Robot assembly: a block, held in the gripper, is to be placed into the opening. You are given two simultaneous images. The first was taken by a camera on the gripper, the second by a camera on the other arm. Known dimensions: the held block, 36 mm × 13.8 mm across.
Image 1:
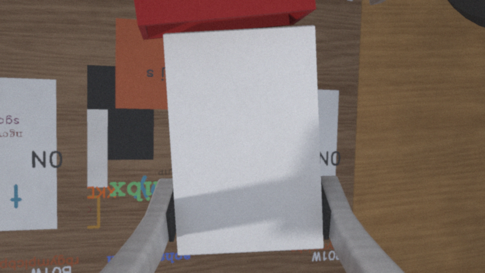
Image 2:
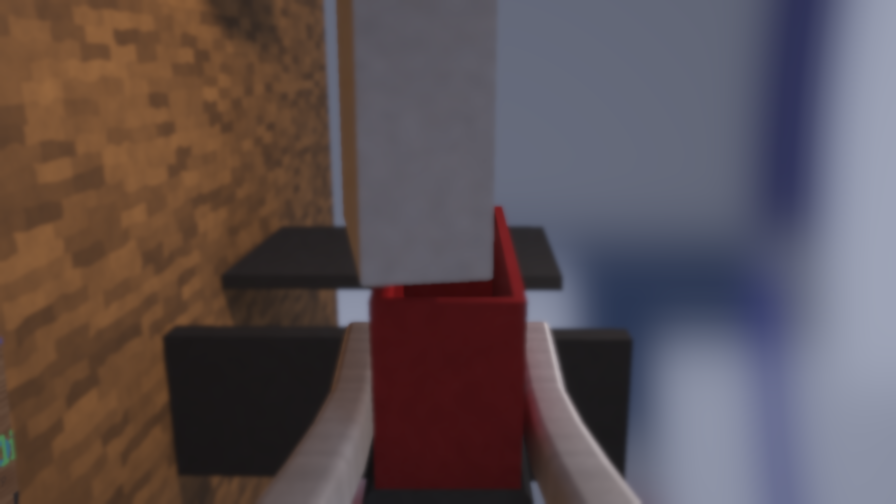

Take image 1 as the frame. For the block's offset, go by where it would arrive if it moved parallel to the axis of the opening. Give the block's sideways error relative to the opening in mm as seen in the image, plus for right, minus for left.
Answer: +3 mm
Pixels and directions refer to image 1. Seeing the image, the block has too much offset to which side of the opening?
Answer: The right
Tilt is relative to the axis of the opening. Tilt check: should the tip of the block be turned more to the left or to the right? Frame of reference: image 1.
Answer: left
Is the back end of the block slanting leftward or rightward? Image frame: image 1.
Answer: It slants leftward.
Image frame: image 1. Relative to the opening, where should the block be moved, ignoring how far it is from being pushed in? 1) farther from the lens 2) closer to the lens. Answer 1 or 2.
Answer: 2
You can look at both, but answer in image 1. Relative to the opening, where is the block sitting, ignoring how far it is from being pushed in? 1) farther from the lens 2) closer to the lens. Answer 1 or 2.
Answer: 1
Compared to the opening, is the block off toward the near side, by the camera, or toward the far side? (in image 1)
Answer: Toward the far side, 6 mm.
